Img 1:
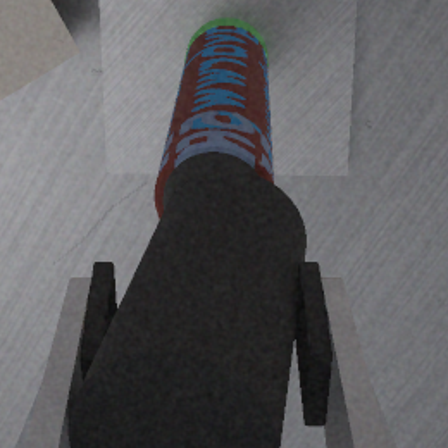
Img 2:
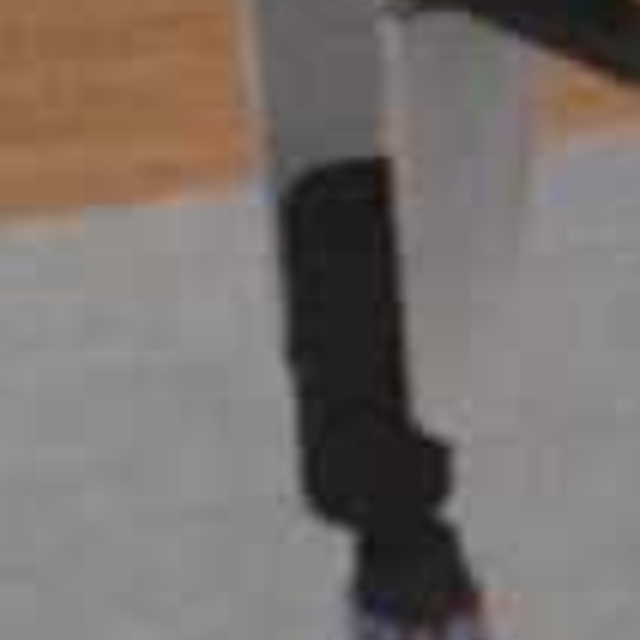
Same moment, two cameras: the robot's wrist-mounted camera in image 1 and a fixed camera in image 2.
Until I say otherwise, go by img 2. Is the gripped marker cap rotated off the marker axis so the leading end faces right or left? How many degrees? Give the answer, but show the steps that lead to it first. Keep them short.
Leading end at (377, 485)
30 mm back along its center line: (367, 297)
If it were straight, that would be at (351, 286)
The difference has a component of 15.0 px right
At about 8.1 px/mm, that's 15.0 / 8.1 = 1.9 mm
Its back end leans asin(1.9 / 30) = 4° that way, so its leading end points left
Answer: left, 4°
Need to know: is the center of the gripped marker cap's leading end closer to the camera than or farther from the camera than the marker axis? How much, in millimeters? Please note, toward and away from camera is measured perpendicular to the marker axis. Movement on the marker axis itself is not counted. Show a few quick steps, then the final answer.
Img 2: leading end at (377, 485), marker at (401, 508)
Img 1: leading end at (232, 238), marker at (210, 236)
Let g be the gap along the axis, d the offset away from img 2's camera, and s the offset to the right in img 2
s ≈ -2.7 mm
In img 2 it looks 3.4 mm out along the axis: 0.82 g + 0.57 d = 3.4
In img 1 it looks 2.9 mm across the axis (right is positive): 0.87 d - 0.49 s = 2.9
Solving: g = 2.9 mm, d = 1.8 mm
Answer: farther, 1.8 mm
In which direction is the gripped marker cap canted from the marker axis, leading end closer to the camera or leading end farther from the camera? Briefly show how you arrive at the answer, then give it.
If it were straight, the gripped marker cap would be seen about 56° from end-on
It's seen about 51° from end-on
Its back end leans 56 - 51 = 5° closer to the camera, so its leading end points farther from the camera
Answer: farther
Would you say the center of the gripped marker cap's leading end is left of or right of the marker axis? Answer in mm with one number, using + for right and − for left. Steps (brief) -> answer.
Leading end at (377, 485), marker at (401, 508)
Gap along the axis ≈ 2.8 mm
Pushed straight on, it lands at (379, 503)
Its miss has a component of 20.9 px left
Scale that way ≈ 7.79 px/mm
Offset = 20.9 / 7.79 = 2.7 mm
Answer: -2.7
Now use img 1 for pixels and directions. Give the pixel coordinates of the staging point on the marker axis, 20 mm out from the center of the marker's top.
(204, 310)
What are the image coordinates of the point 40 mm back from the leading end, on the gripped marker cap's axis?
(179, 417)
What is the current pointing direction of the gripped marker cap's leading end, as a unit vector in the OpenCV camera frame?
[0.15, -0.37, 0.92]
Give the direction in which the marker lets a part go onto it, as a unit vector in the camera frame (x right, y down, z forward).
[0.04, -0.37, 0.93]
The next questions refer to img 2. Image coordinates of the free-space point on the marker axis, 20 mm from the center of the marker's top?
(384, 378)
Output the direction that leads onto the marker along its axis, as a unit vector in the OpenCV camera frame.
[0.10, 0.79, 0.60]
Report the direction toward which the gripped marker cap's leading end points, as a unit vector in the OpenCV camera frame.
[0.03, 0.74, 0.67]
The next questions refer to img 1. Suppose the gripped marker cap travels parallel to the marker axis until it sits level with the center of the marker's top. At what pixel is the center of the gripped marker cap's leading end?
(233, 229)
